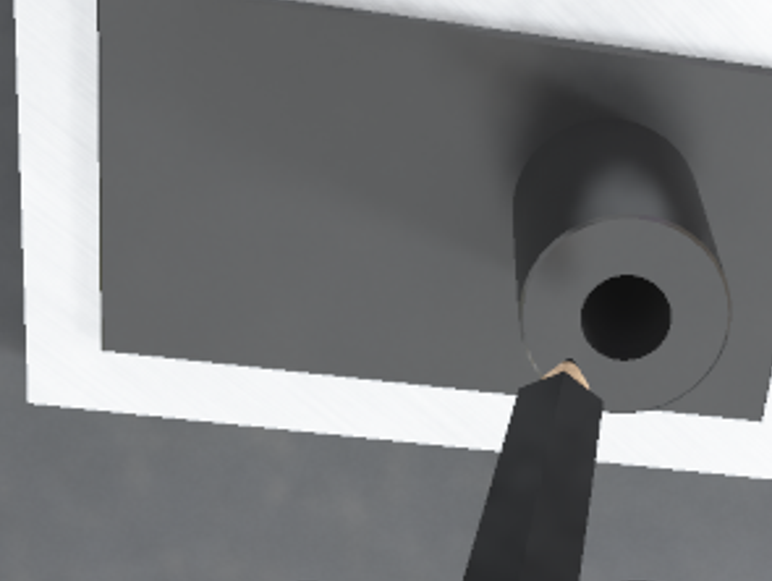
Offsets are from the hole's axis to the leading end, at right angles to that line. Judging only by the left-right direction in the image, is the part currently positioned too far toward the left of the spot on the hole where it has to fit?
Yes

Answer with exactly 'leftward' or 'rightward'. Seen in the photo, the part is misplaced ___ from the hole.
leftward

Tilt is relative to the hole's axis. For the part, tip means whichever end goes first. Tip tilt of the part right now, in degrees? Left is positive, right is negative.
-4.5°

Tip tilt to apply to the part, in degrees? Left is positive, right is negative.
+4.5°

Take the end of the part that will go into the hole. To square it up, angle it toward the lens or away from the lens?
Toward the lens

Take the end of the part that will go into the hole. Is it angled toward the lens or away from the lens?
Away from the lens
